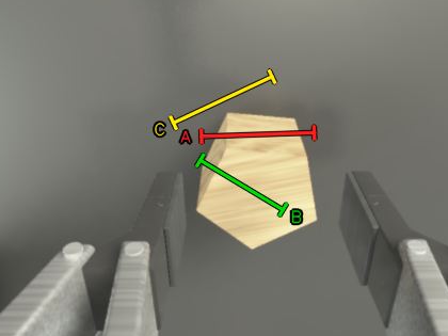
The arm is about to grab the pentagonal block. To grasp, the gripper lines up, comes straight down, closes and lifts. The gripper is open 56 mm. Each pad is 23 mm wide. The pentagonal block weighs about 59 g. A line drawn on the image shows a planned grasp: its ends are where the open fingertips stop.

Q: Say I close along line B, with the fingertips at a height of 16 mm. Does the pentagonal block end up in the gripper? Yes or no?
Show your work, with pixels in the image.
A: Open fingertips: (200, 160) and (282, 209)
Way in: clear.
The fingers overlap it by 27 mm from their tips.
Width at the pads: 52 mm
Once gripped, the pads press on it about 20° from head-on.
Weight: about 59 g
Center of mass: (257, 175), 13 mm horizontally from the middle of where it's gripped
The pads can hold that.
Answer: Yes
